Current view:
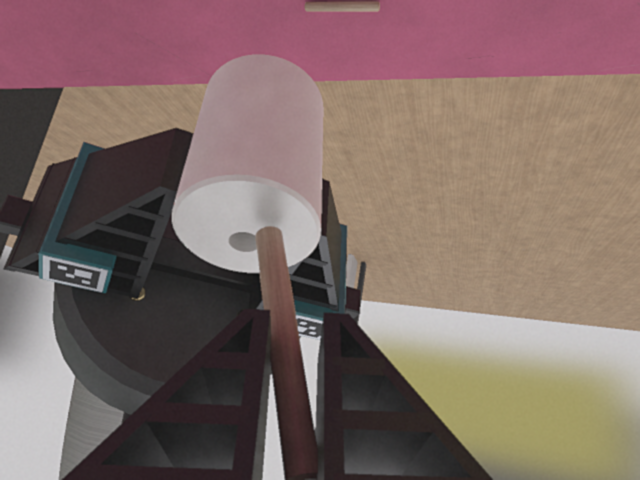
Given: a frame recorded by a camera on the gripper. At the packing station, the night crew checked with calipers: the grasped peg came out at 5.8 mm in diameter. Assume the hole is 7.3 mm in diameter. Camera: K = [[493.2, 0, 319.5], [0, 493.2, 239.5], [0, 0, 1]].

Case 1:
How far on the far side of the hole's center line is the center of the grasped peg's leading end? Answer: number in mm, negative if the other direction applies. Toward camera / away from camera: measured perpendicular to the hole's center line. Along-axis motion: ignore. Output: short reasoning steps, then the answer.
Tip at (268, 232), hole at (244, 242)
Gap along the axis ≈ 2.2 mm
Pushed straight in, it lands at (269, 224)
Its miss has a component of 20.3 px to the near side
Scale that way ≈ 2.84 px/mm
Offset = 20.3 / 2.84 = 7.1 mm
Final answer: -7.1
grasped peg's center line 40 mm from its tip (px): (294, 416)
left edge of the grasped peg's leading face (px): (258, 232)
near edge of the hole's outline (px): (245, 232)
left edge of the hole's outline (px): (228, 240)
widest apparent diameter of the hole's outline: 32 px
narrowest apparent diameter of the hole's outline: 20 px
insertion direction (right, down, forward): [0.02, -0.77, 0.63]
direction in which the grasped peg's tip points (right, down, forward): [-0.17, -0.77, 0.62]
